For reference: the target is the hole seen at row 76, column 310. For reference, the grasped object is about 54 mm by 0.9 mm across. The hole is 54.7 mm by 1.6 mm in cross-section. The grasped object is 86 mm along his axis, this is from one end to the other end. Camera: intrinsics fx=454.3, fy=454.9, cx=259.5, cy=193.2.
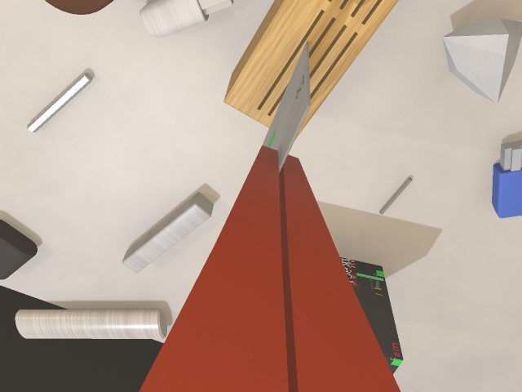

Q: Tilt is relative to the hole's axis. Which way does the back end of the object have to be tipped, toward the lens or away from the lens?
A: Away from the lens
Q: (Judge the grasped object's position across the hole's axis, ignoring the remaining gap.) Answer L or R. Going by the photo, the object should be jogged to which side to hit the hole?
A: R
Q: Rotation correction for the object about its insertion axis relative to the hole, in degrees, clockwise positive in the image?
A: +10.1
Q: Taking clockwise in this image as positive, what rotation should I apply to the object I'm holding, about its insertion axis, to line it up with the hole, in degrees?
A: +10.1°
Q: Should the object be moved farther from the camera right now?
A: No
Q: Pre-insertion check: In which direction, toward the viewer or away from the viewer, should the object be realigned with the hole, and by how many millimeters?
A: Toward the viewer, 8 mm
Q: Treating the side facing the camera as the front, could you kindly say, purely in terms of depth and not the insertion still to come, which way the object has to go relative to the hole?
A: Toward the front
